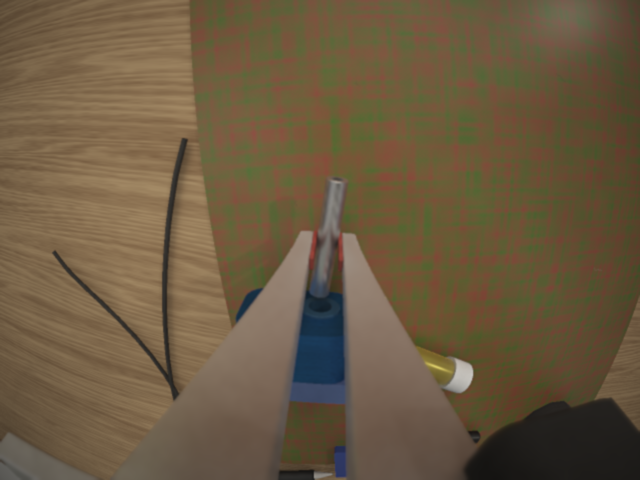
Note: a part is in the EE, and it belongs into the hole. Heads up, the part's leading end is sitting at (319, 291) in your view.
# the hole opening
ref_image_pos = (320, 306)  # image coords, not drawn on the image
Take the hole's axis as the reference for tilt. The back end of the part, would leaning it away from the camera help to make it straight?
Yes
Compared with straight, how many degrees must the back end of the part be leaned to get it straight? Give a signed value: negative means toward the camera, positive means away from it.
+5°
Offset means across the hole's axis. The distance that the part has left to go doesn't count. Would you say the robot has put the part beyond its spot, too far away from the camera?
Yes
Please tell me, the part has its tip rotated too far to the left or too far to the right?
Too far to the left.
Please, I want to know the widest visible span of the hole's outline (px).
23
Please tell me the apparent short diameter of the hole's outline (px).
12
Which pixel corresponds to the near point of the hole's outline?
(319, 312)
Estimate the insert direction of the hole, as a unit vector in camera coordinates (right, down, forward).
[-0.05, 0.94, 0.35]
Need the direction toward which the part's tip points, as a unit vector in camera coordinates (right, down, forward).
[-0.14, 0.90, 0.42]
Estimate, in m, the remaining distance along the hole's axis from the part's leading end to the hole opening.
0.0049 m
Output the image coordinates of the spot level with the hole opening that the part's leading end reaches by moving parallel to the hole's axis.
(318, 301)
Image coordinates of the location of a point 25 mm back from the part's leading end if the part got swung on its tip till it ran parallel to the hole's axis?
(321, 239)
